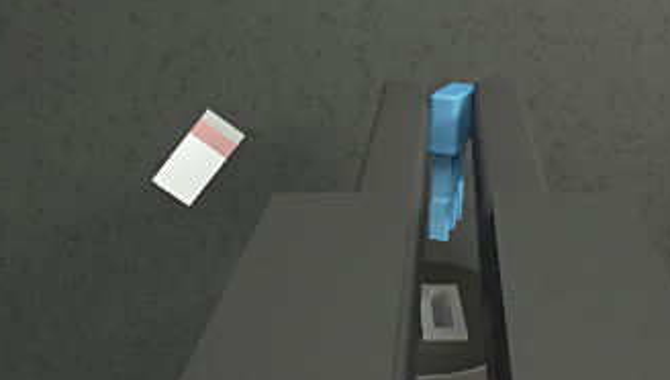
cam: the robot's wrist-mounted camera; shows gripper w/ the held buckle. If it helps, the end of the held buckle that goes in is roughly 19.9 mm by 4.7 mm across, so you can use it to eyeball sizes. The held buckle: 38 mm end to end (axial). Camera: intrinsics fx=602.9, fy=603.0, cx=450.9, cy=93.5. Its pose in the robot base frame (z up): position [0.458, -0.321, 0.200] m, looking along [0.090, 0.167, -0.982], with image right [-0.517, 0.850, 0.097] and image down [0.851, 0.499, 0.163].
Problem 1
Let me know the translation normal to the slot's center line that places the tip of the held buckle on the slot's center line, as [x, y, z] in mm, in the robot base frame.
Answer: [0.0, 0.1, 0.0]
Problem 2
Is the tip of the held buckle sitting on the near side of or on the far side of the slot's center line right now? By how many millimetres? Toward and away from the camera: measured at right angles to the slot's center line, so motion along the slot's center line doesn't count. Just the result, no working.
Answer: 0.0 mm
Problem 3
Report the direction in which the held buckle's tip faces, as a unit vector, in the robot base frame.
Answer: [0.89, 0.47, 0.00]
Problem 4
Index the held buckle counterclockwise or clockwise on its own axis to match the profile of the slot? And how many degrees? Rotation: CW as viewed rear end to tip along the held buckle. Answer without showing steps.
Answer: Counterclockwise, 18.6 deg
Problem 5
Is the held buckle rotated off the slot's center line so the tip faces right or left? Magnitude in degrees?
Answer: Left, 0.2 deg
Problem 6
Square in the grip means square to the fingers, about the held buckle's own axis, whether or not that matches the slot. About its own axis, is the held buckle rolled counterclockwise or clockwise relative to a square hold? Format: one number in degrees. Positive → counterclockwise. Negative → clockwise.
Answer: -13.0
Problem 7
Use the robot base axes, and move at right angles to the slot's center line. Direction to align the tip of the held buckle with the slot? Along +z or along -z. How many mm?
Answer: 0.0 mm
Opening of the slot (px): x=441, y=307
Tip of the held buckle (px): x=445, y=227
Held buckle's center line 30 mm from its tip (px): x=452, y=118
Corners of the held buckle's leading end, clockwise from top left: x=444, y=215, x=461, y=217, x=446, y=240, x=428, y=238
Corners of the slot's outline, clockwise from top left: x=429, y=289, x=447, y=289, x=454, y=327, x=434, y=327
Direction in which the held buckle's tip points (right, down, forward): [-0.06, 0.99, 0.16]
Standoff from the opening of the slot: 23.2 mm
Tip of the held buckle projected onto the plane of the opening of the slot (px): x=440, y=307
